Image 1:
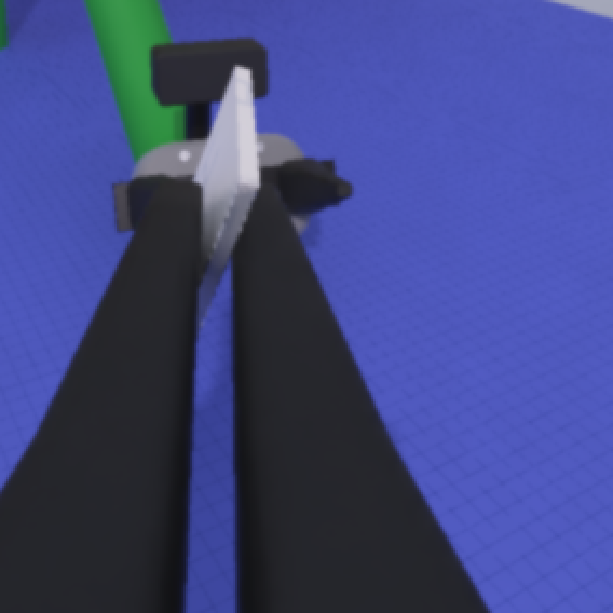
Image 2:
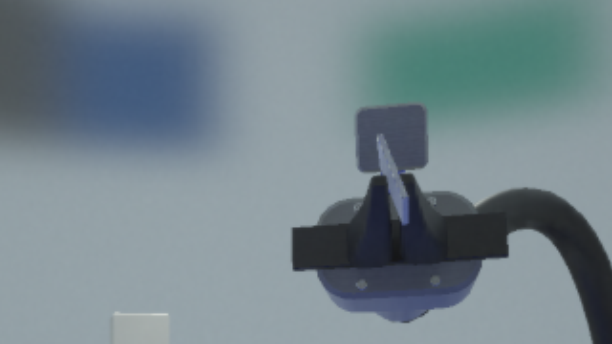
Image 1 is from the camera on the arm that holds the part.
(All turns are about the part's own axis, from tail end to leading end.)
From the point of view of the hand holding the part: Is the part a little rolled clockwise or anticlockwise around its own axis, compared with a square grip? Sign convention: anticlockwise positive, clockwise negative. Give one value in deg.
-18
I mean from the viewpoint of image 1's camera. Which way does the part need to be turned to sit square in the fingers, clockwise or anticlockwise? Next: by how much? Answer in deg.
18 degrees anticlockwise
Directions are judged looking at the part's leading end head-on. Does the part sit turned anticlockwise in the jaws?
Yes
